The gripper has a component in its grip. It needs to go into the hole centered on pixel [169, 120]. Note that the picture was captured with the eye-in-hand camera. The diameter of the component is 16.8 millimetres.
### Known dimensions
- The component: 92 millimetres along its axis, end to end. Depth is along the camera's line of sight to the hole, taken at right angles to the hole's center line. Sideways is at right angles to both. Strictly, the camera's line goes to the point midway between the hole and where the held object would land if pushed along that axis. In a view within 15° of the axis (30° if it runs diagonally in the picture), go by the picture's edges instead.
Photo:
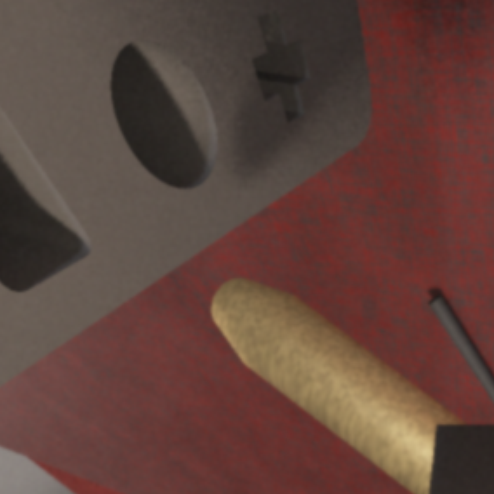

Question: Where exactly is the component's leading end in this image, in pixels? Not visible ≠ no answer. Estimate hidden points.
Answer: (235,304)
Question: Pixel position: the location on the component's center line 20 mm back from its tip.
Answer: (312,362)
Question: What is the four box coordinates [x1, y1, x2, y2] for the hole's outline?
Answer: [110, 40, 217, 188]
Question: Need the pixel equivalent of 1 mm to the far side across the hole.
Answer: 5.3
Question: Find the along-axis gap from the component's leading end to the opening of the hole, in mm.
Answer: 18.6
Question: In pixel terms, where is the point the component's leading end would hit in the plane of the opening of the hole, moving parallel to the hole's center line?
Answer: (164,283)
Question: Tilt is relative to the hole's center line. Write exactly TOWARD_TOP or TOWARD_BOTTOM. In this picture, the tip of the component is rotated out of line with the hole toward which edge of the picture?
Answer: TOWARD_TOP
